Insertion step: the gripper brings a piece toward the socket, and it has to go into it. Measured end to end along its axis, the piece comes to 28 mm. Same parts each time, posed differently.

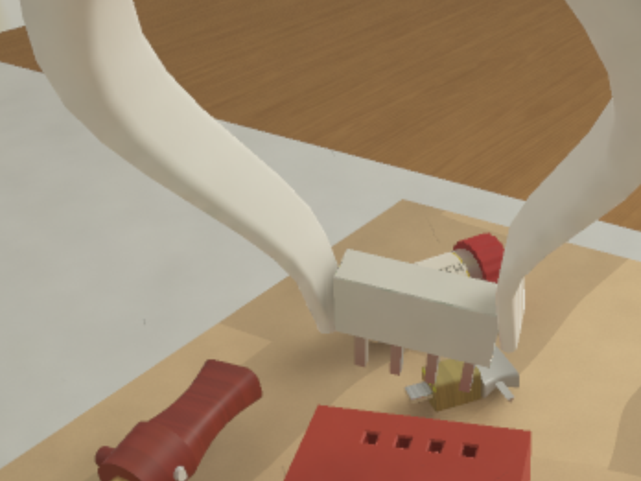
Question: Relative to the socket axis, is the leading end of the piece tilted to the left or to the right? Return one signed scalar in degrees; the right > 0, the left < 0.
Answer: -9
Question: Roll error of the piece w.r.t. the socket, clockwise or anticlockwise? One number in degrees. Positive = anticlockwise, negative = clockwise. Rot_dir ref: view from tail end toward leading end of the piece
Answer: 0
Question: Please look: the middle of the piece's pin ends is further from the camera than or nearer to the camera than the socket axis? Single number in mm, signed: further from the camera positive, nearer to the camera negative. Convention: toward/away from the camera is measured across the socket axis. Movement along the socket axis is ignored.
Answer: 6.4
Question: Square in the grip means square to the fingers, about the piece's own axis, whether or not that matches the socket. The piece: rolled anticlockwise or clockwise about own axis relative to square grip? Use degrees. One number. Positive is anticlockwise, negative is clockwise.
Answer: 0
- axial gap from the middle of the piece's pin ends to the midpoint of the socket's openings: 16.1 mm

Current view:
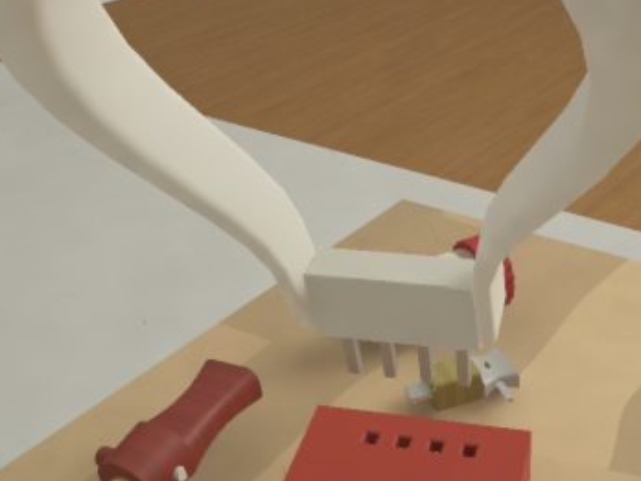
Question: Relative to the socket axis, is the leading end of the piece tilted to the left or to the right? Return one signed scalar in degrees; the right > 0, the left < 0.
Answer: 0
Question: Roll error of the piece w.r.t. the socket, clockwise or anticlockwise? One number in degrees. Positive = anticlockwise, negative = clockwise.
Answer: 0
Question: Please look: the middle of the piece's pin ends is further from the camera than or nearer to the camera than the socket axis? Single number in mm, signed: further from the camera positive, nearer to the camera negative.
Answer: 0.0
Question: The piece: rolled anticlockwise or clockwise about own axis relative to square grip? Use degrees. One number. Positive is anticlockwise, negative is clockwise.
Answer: 0
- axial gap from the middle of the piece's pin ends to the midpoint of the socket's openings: 21.9 mm

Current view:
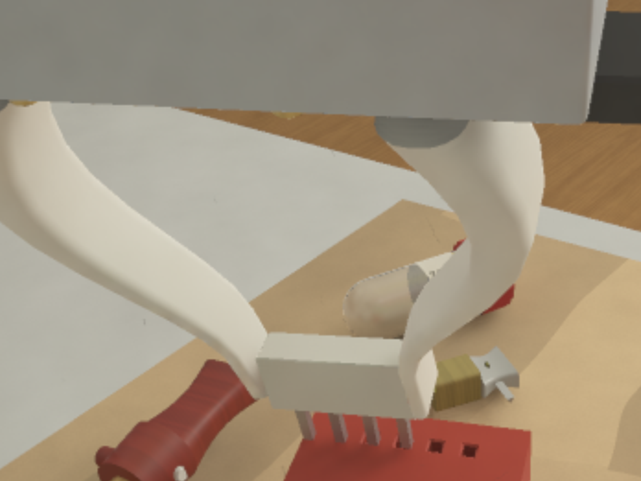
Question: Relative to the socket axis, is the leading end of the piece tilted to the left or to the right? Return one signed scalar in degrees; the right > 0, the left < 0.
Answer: 0
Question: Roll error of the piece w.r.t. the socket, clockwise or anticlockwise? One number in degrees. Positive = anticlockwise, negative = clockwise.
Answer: 2
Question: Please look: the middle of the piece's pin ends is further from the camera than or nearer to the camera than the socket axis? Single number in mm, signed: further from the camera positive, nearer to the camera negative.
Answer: 3.6
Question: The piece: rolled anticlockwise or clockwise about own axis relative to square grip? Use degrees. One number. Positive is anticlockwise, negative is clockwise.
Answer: 2
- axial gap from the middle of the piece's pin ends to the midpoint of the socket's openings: 1.0 mm

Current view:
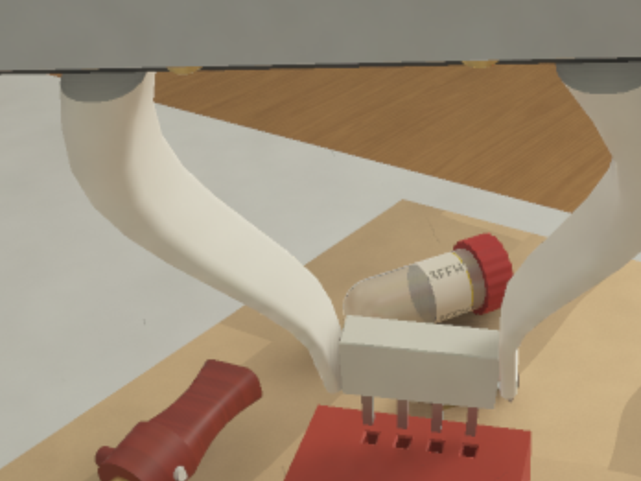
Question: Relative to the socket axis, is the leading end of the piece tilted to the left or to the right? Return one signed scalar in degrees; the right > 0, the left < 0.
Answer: -6
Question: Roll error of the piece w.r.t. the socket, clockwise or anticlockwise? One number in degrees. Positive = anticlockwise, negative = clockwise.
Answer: 7
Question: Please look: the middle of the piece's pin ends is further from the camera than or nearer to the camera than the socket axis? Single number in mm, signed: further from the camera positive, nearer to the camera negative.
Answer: 2.0
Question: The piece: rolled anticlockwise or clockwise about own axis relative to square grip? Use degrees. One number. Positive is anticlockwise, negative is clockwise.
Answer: 0
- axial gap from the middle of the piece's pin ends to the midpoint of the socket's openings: 3.6 mm

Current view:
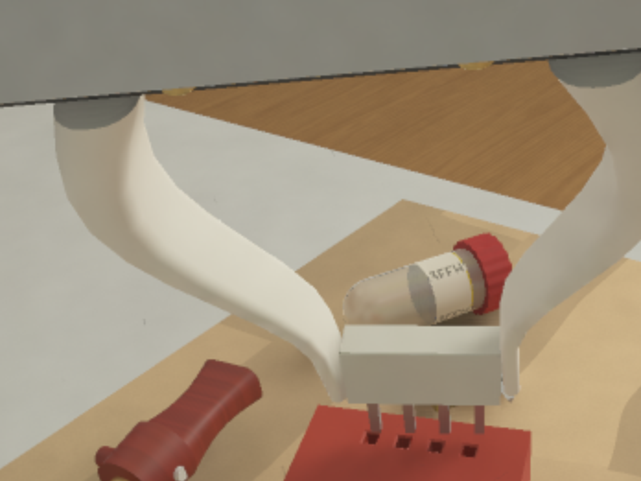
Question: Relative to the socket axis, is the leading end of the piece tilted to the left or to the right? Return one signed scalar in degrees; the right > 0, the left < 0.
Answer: -2
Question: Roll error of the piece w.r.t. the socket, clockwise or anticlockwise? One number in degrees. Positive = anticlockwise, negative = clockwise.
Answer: 10
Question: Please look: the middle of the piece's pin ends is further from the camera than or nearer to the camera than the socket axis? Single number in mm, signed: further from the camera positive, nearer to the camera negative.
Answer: 1.2
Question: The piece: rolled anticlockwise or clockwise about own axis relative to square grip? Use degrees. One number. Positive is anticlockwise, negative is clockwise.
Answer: 0
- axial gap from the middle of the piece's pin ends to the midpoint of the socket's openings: 3.2 mm

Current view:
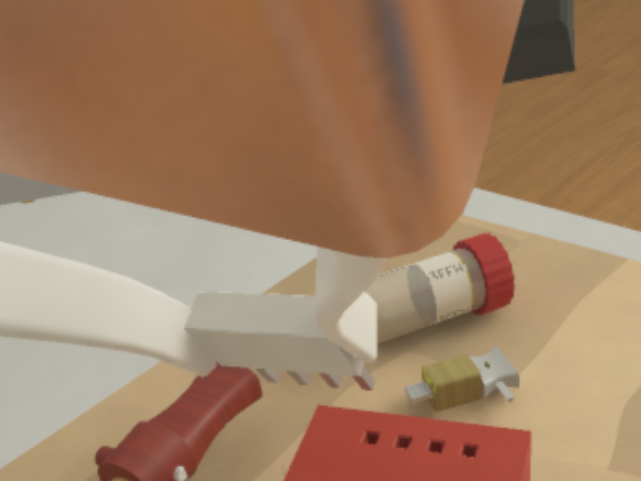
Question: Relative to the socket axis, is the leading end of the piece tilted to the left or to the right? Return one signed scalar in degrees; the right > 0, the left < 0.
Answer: 15
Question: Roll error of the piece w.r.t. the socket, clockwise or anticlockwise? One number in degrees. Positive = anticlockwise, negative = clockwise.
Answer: -3
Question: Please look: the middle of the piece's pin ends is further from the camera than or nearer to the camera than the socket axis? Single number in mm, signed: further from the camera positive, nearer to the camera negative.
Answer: 9.5
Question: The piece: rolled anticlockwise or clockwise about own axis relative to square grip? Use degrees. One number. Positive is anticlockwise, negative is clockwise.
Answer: -9
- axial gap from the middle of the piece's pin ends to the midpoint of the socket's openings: 16.4 mm

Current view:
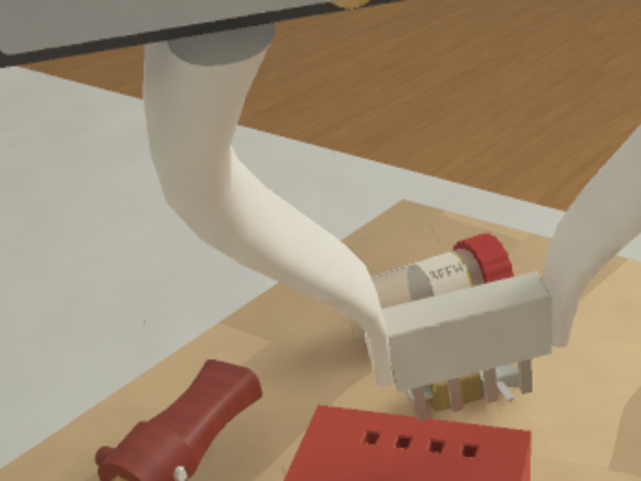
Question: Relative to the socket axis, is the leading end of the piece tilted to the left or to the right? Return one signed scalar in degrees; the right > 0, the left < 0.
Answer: 2
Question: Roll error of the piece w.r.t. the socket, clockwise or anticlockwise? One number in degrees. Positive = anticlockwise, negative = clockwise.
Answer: 27
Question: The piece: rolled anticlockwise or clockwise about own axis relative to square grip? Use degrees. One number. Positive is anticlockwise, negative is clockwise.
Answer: 0
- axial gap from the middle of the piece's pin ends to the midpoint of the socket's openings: 11.9 mm

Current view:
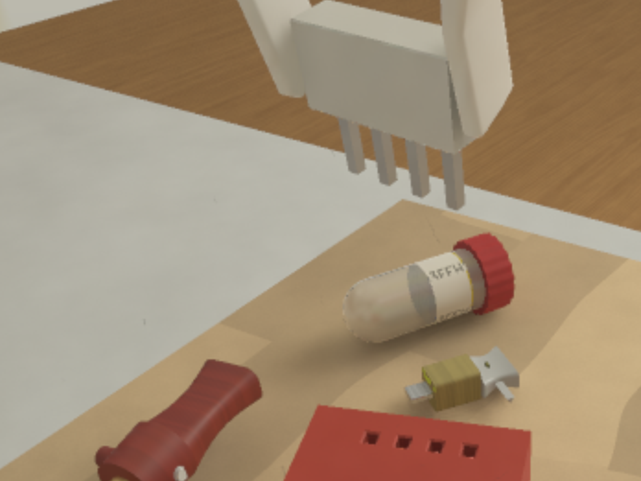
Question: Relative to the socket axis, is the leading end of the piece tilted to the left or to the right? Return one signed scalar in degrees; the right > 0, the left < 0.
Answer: 1
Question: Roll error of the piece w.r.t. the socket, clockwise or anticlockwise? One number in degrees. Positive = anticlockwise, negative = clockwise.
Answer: -25
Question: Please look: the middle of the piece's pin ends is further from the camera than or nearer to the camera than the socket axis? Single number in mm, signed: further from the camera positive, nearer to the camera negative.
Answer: 11.4
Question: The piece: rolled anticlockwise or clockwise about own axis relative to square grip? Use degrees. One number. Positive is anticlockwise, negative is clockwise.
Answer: -8
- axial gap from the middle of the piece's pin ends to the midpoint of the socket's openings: 58.4 mm
